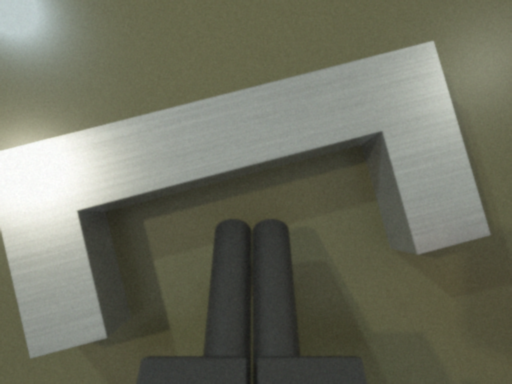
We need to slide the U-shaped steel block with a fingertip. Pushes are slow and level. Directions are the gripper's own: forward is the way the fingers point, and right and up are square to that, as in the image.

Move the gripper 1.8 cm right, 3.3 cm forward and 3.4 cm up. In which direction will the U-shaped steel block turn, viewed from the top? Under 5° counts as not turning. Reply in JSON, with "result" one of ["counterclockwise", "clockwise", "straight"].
{"result": "counterclockwise"}

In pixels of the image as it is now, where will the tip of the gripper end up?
[313, 78]
